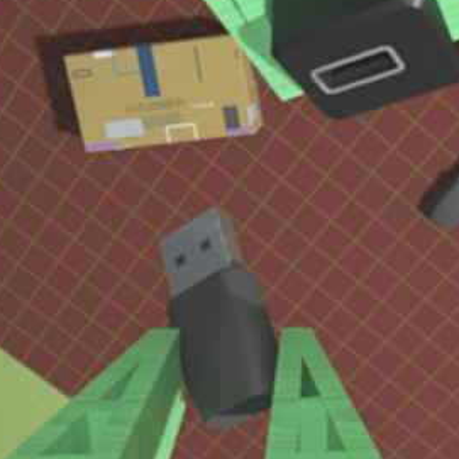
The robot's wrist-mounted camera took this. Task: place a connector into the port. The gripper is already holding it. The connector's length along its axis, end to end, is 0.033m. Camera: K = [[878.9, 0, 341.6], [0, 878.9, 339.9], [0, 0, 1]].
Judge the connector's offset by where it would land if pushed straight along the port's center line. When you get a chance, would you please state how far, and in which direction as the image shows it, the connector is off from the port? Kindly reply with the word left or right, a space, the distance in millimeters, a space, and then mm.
left 25.8 mm

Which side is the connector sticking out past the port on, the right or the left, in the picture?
left

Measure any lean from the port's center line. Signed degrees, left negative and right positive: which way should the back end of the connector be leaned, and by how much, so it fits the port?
-16°

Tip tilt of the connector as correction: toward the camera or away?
As correction, the tip should be tilted 4° toward the camera.

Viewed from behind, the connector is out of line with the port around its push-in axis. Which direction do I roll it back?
Clockwise

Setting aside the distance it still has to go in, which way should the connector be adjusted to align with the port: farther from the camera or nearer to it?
Nearer

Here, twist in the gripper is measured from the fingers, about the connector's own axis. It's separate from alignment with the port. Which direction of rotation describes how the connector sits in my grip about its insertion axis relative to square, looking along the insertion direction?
Counterclockwise

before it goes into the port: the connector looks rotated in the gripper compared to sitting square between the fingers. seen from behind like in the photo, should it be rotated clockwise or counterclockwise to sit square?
clockwise
